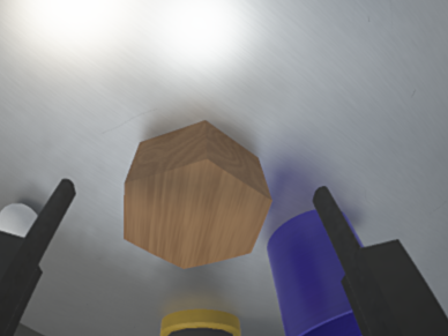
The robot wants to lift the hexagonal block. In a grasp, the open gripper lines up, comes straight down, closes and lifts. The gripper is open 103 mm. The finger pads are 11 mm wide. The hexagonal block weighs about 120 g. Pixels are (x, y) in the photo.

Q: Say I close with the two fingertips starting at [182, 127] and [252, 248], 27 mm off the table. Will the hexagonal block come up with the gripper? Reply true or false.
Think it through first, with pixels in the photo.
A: Way in: clear.
The fingers overlap it by 15 mm from their tips.
Width at the pads: 75 mm
Once gripped, the pads press on it head-on.
Weight: about 120 g
Center of mass: [194, 199], 17 mm horizontally from the middle of where it's gripped
The pads can hold that.
Answer: true
